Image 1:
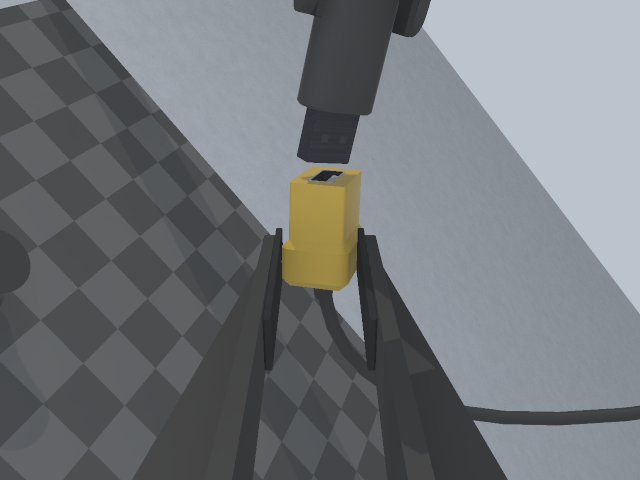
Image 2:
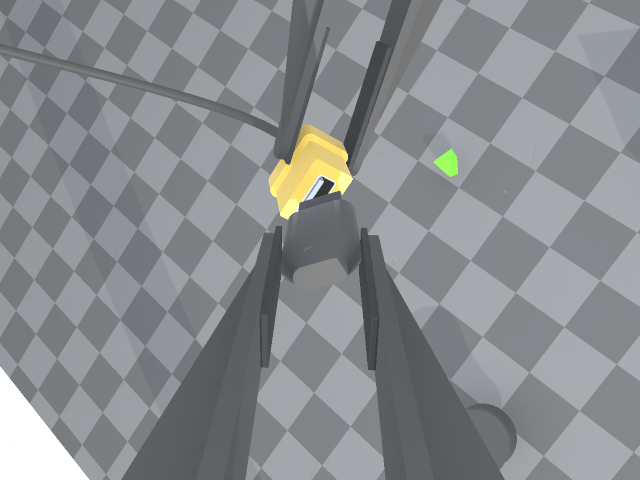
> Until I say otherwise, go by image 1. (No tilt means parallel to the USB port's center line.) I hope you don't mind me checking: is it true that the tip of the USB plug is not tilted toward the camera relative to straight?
Yes
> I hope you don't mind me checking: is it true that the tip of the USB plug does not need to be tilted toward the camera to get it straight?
No
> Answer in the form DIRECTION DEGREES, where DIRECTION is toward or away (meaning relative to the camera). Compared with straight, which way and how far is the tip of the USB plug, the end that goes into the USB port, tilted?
away 4
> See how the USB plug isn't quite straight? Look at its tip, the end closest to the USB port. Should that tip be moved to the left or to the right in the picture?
Right
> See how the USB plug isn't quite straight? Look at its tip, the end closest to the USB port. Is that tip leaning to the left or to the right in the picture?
Left
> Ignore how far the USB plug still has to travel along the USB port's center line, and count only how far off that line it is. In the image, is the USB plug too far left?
Yes
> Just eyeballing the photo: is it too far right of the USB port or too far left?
It's too far left.
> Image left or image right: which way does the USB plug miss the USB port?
Image left
